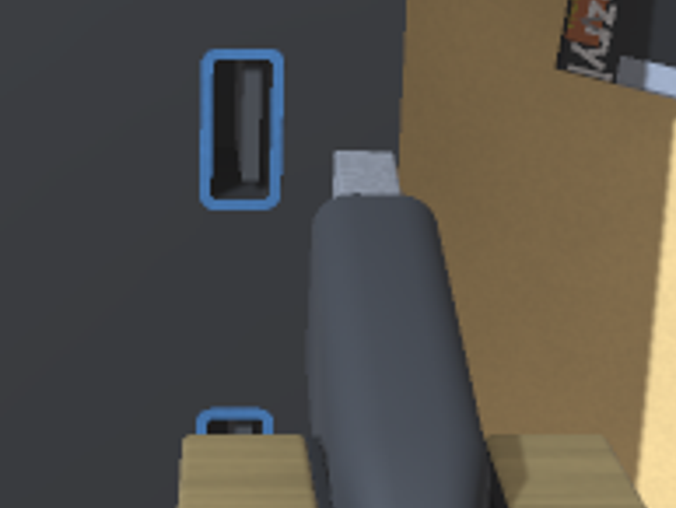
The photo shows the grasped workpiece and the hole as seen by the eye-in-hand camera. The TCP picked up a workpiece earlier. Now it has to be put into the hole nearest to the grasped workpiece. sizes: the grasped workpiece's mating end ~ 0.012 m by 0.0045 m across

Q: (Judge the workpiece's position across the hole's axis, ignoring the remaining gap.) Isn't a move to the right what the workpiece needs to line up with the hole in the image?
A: No

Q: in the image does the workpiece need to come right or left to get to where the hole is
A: left

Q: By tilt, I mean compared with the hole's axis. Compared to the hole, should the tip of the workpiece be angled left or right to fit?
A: Left.

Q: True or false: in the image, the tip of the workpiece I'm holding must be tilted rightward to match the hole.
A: False

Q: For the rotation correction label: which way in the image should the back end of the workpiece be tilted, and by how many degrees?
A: Right, 3°

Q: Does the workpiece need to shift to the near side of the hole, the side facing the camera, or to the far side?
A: near
